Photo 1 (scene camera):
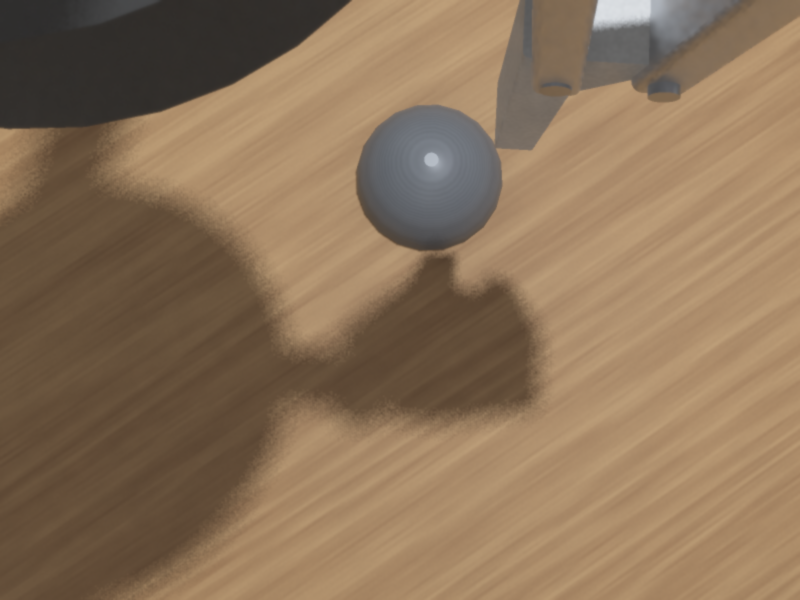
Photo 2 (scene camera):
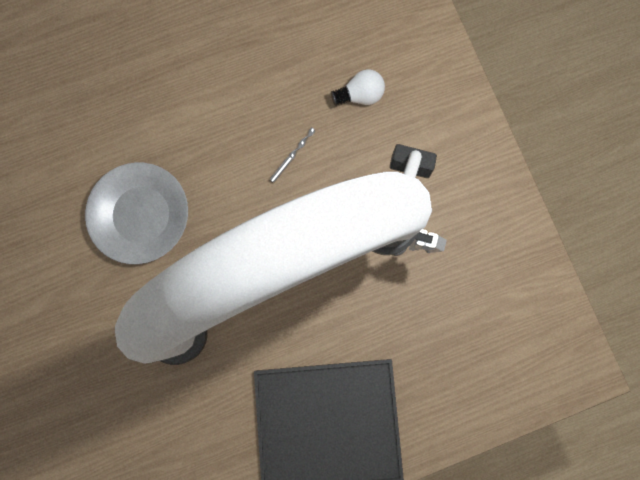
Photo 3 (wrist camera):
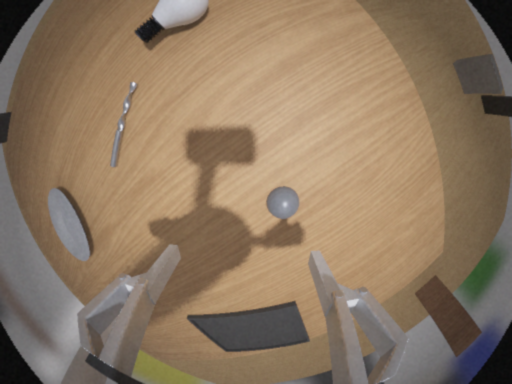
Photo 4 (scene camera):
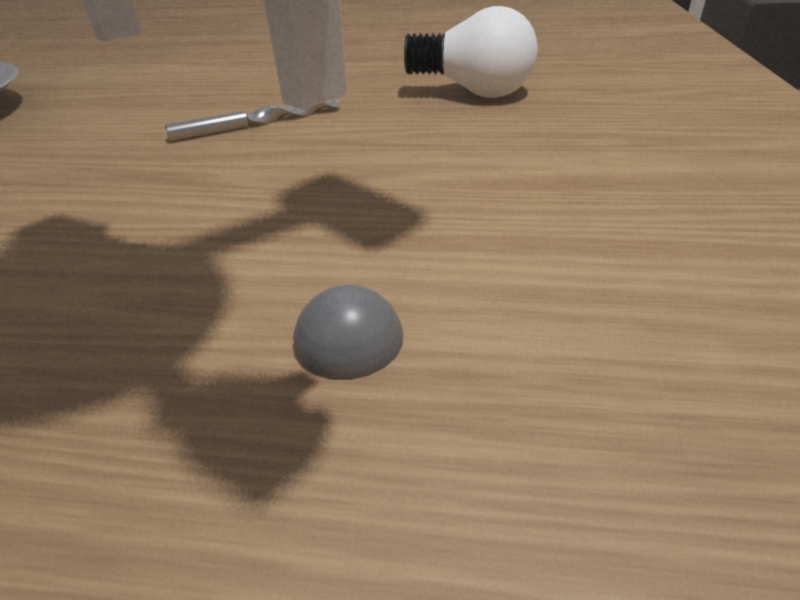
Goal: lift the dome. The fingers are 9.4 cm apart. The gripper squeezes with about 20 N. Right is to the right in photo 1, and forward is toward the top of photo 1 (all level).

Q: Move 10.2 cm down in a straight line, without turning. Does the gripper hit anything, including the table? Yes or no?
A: Yes
